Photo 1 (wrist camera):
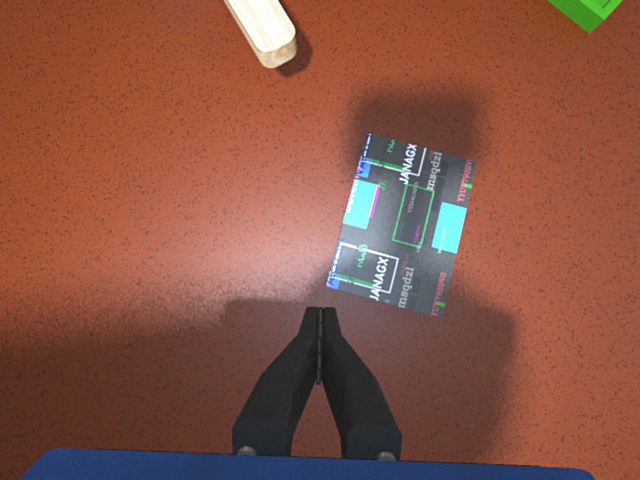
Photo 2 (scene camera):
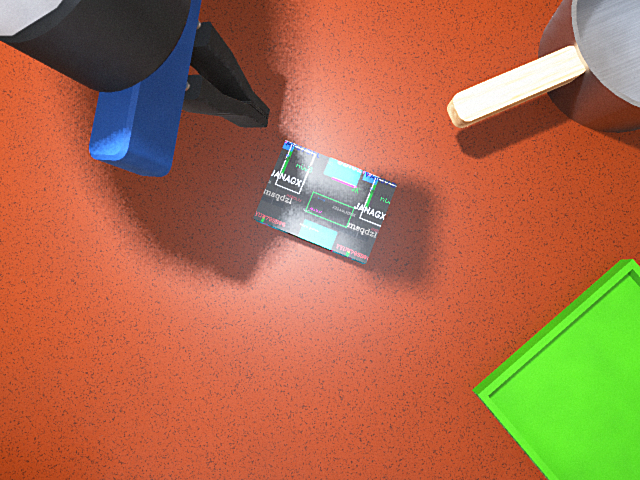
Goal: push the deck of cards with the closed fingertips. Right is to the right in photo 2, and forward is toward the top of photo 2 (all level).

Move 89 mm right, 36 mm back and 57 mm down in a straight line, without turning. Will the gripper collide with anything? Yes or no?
Yes
